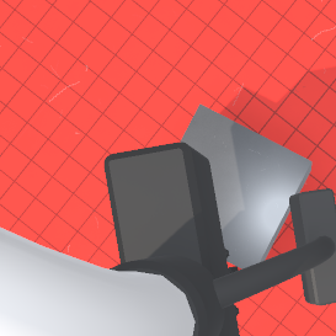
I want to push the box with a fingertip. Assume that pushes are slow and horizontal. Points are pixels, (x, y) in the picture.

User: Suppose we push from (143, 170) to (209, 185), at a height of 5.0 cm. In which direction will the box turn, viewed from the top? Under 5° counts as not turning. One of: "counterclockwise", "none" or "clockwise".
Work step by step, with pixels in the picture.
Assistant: In the picture, it goes mostly right.
The center of mass is at (231, 191).
The push's line passes through the center of mass.
Pushing right, through the center of mass, slides it with almost no turn.
Answer: none
